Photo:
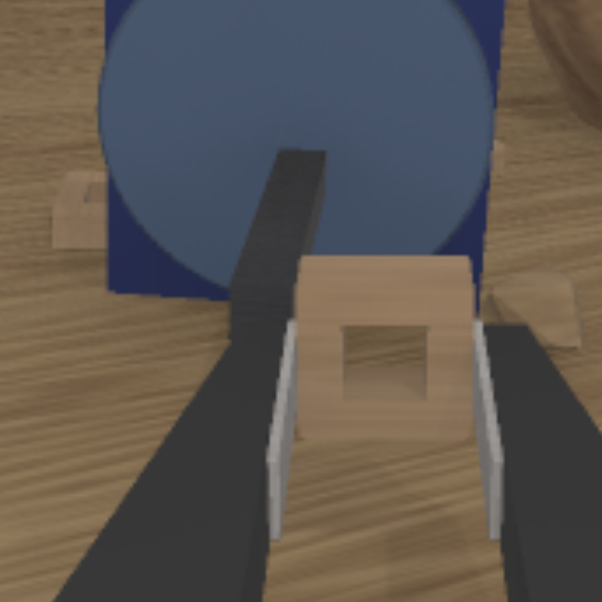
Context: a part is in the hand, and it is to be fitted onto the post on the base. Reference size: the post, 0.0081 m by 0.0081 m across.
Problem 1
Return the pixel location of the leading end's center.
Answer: (385, 329)
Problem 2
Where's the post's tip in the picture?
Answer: (260, 314)
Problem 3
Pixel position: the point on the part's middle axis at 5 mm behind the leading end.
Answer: (385, 352)
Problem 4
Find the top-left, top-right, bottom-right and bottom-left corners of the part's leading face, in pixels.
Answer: (299, 253), (470, 253), (466, 402), (303, 402)
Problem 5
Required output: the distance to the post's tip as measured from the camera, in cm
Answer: 14.8 cm
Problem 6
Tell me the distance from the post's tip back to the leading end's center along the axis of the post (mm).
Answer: 1.6
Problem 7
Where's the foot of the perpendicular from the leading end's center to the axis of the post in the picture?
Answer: (258, 321)
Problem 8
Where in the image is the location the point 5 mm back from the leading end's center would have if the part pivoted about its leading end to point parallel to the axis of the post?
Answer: (383, 351)
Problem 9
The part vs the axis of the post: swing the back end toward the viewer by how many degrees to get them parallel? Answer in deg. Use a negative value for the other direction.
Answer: 0
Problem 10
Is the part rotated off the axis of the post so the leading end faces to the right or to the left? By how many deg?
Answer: 3° left
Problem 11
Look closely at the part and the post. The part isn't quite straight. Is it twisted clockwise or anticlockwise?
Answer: anticlockwise
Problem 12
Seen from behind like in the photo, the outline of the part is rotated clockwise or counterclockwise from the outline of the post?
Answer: counterclockwise
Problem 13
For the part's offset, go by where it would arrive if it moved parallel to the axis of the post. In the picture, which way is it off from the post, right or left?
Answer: right
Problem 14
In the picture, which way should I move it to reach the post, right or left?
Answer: left
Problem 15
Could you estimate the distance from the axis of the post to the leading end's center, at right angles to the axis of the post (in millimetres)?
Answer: 16.2
